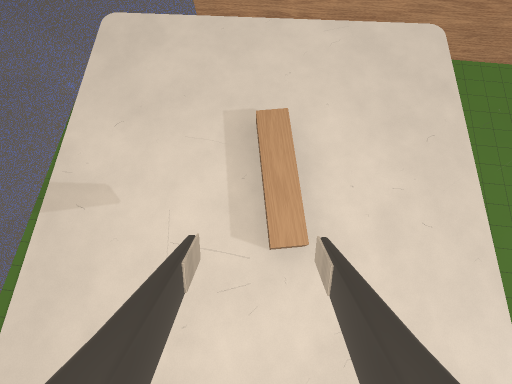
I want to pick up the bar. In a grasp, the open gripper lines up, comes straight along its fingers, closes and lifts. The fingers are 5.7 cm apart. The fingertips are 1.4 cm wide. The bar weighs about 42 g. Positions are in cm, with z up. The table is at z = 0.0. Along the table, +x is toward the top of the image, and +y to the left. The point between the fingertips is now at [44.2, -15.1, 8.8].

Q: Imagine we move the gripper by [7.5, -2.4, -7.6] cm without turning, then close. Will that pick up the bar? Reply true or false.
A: true

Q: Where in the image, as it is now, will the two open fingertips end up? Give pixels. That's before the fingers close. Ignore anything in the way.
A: [252, 167] and [317, 168]

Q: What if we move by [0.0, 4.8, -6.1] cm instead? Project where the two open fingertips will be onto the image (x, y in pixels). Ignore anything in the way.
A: [153, 253] and [231, 254]

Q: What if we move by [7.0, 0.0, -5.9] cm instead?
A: [222, 164] and [292, 165]

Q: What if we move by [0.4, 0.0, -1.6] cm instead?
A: [206, 241] and [308, 243]

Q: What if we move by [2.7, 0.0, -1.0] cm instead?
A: [207, 199] and [308, 201]
